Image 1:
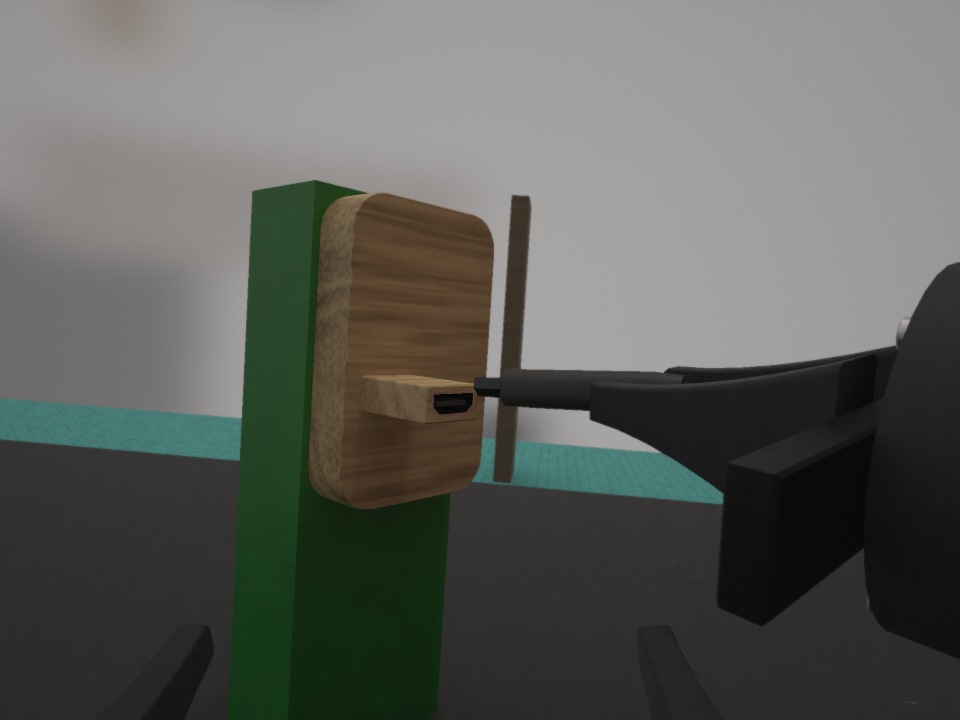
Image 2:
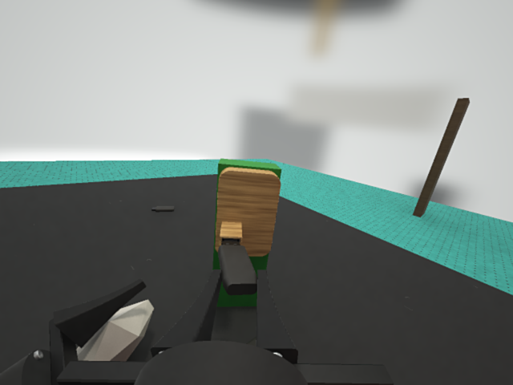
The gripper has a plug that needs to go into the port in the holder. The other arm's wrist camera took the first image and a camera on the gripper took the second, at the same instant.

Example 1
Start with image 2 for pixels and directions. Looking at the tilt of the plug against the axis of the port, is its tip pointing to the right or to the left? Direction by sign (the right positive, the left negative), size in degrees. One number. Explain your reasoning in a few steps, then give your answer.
Tip at [230, 243]
50 mm back along its center line: [242, 289]
If it were straight, that would be at [227, 295]
The difference has a component of 15.0 px to the right
At about 1.82 px/mm, that's 15.0 / 1.82 = 8.2 mm
Its back end leans asin(8.2 / 50) = 9° that way, so its tip points to the left
Final answer: -9
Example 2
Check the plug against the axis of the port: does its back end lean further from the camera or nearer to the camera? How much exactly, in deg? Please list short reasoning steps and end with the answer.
Tip at [230, 243]
50 mm back along its center line: [242, 289]
If it were straight, that would be at [227, 295]
The difference has a component of 4.8 px nearer to the camera
At about 1.44 px/mm, that's 4.8 / 1.44 = 3.3 mm
Its back end leans asin(3.3 / 50) = 4° that way, so its tip points further from the camera
Final answer: nearer, 4°
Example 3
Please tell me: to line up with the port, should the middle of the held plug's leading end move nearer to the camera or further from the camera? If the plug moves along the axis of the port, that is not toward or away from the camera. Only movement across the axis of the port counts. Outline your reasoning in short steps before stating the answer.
Image 2: tip at [230, 243], port at [230, 241]
Image 1: tip at [488, 388], port at [453, 403]
Let g be the gap along the axis, d the offset away from image 2's camera, and s the offset to the right in image 2
s ≈ -0.4 mm
In image 2 it looks 1.9 mm out along the axis: 0.54 g + 0.84 d = 1.9
In image 1 it looks 7.9 mm out along the axis: 0.73 g + 0.13 d + 0.67 s = 7.9
Solving: g = 12.2 mm, d = -5.6 mm
Final answer: further
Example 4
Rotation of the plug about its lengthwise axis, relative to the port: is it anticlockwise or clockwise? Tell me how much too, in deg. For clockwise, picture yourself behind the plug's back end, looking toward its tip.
clockwise, 6°
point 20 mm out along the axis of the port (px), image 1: [512, 413]
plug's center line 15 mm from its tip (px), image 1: [542, 389]
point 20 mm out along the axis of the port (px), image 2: [230, 255]
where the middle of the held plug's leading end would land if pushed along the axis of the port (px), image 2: [230, 235]
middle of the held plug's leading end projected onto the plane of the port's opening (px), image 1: [453, 383]
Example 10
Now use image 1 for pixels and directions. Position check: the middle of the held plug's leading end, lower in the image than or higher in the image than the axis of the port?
higher
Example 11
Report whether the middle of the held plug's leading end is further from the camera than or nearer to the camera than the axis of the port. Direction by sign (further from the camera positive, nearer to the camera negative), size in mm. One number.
-1.3
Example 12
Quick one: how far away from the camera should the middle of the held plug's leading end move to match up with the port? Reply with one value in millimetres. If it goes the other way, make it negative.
1.3
